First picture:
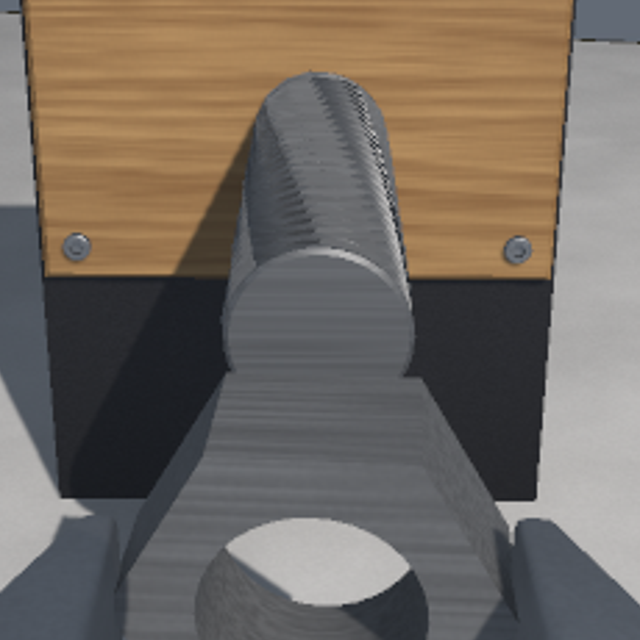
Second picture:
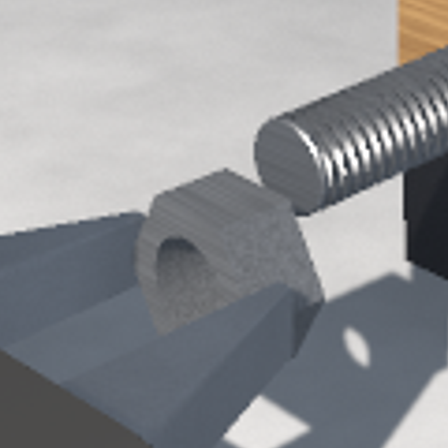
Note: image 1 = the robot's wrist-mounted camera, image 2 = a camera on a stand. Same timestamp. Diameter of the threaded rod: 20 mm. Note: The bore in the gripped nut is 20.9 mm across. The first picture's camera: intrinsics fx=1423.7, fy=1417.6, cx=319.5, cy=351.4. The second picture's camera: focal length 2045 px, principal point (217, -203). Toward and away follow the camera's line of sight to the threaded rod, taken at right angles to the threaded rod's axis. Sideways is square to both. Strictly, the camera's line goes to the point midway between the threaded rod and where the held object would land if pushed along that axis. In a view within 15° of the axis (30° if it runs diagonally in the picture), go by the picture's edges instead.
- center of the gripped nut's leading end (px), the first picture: (322, 518)
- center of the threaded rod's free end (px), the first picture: (318, 339)
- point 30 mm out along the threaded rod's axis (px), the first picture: (318, 490)
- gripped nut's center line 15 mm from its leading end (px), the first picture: (312, 605)
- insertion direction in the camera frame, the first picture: [0.00, -0.42, 0.91]
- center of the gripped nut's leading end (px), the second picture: (261, 261)
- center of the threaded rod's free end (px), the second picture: (286, 168)
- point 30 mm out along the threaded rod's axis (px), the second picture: (165, 221)
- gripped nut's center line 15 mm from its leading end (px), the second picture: (198, 288)
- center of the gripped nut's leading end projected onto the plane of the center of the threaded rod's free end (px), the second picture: (291, 247)
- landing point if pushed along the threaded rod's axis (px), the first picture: (322, 480)
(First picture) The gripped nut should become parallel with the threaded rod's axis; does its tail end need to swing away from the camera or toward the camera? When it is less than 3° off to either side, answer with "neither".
neither
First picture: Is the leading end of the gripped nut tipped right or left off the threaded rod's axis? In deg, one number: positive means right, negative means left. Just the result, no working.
3
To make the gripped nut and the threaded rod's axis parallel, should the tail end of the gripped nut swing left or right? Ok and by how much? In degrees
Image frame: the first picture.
right, 3°
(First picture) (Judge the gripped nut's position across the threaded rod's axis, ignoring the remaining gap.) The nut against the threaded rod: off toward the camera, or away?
away
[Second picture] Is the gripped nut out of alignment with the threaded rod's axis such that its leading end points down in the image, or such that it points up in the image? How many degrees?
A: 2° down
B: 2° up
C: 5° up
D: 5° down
A
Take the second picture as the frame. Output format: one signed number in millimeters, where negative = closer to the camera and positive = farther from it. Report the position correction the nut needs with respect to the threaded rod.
-8.7
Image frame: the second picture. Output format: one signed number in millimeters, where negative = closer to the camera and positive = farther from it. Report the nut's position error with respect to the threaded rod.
8.7
